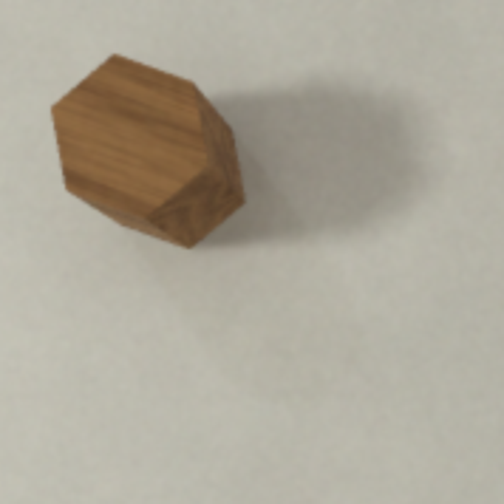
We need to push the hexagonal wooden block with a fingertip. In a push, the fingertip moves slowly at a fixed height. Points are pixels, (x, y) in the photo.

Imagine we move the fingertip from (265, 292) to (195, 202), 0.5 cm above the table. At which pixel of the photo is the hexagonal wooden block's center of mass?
(154, 158)

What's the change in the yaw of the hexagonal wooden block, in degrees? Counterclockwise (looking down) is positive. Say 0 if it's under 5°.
0
